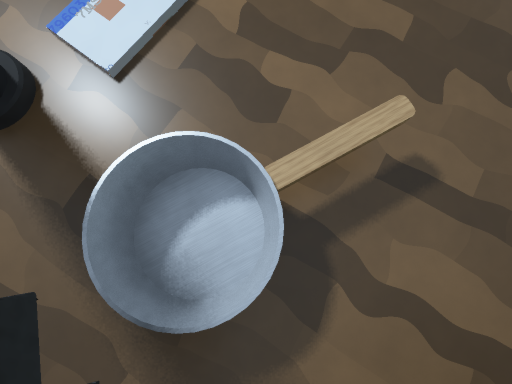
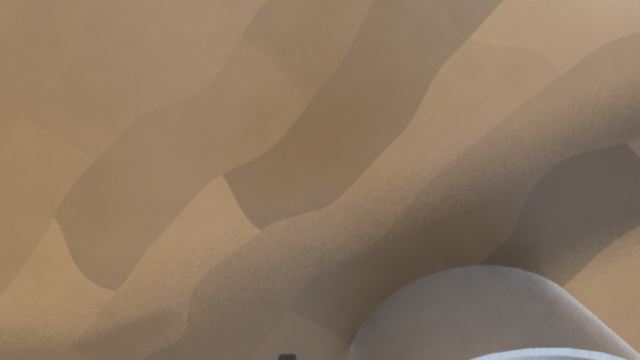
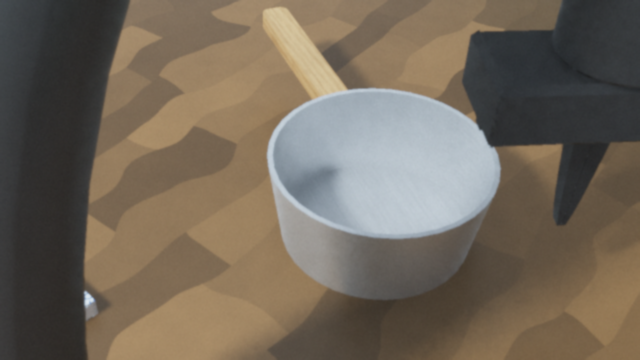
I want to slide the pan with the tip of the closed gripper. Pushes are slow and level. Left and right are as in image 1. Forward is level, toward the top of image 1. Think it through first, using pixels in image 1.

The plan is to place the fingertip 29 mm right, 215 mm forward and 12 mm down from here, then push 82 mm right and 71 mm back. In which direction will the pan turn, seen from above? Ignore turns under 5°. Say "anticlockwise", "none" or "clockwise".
Center of mass: [202, 224]
Path: [164, 104] to [258, 183]
Looking along the push, its line passes 57 mm left of the center of mass.
Pushing on the left turns it clockwise.
Answer: clockwise
